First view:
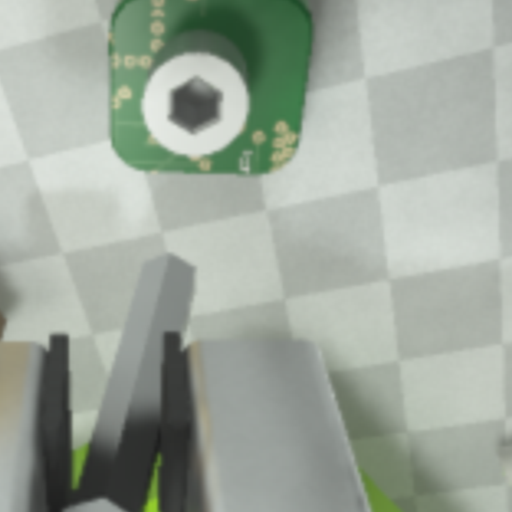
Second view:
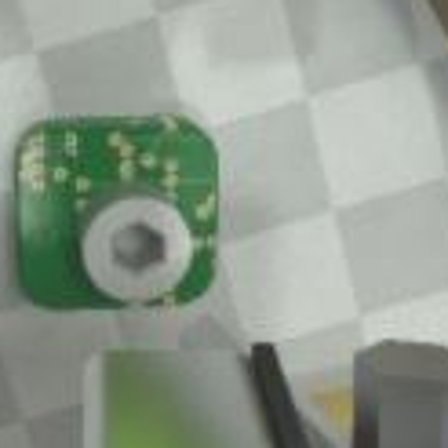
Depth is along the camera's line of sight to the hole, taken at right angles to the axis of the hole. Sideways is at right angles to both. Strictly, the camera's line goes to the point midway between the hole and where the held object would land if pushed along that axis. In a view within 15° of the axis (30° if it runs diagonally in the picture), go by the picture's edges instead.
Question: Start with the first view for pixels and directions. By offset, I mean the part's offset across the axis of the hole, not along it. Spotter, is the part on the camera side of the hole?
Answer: No
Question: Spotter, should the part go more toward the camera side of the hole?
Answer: Yes
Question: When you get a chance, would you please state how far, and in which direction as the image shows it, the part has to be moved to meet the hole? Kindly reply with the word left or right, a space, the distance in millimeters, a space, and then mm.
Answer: right 1.5 mm
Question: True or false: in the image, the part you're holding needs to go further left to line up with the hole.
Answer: False
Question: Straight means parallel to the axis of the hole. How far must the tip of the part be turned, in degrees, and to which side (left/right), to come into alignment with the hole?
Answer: 6 degrees, left
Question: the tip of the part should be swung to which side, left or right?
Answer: left
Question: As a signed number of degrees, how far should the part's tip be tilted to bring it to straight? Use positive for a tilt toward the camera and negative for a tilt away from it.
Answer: -4°
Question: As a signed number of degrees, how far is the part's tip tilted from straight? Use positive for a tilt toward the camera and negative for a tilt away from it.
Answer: +4°
